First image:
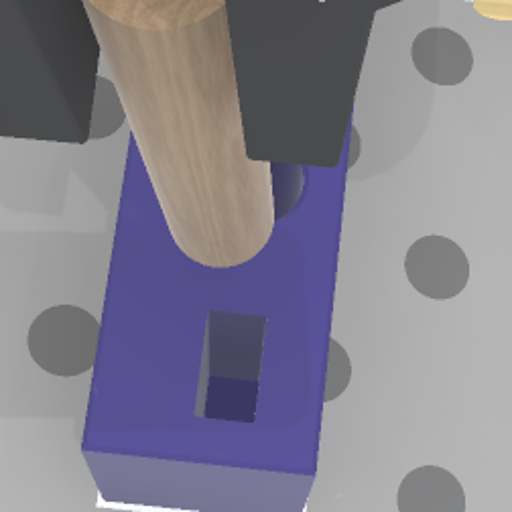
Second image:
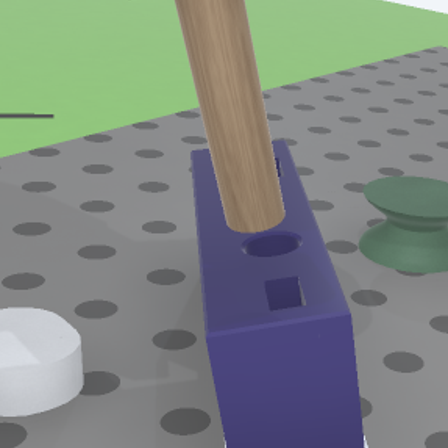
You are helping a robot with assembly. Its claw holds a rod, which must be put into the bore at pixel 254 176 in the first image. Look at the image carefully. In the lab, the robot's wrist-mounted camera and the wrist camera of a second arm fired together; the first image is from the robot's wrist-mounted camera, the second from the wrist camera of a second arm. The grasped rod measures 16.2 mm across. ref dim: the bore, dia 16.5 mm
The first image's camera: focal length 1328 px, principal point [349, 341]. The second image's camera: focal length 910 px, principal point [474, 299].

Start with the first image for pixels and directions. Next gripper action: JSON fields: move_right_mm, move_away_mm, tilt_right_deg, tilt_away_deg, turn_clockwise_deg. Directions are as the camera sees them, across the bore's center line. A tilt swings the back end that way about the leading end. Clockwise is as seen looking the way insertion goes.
{"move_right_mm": 5.0, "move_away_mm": 13.5, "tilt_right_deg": 4, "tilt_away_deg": 6, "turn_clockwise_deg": 0}
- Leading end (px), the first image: [221, 216]
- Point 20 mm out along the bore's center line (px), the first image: [258, 122]
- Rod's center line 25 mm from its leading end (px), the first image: [209, 164]
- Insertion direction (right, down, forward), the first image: [-0.10, 0.29, 0.95]
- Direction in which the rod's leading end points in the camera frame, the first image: [-0.03, 0.18, 0.98]
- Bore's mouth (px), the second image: [271, 243]
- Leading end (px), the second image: [255, 217]
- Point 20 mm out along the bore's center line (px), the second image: [263, 180]
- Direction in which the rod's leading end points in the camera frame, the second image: [0.04, 0.81, 0.59]
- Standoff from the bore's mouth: 0.0148 m
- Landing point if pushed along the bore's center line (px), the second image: [262, 264]
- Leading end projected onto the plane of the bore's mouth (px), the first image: [221, 250]
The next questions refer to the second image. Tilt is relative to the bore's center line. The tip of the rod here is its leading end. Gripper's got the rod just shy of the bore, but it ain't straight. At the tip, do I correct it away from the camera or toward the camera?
Toward
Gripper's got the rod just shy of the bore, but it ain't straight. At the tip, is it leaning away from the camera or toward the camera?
Away
